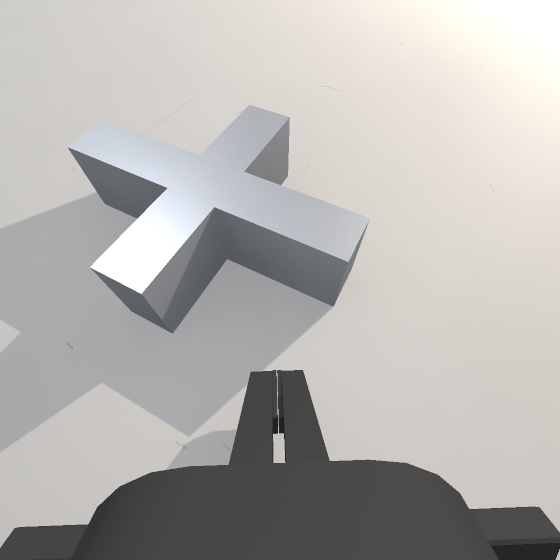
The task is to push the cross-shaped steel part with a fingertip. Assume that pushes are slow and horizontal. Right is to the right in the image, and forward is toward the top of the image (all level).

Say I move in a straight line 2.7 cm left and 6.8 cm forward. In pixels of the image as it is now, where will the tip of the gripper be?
(217, 222)

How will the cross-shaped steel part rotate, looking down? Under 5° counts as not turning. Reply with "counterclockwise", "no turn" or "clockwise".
no turn

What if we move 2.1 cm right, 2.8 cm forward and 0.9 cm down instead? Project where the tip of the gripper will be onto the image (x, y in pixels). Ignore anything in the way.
(329, 312)
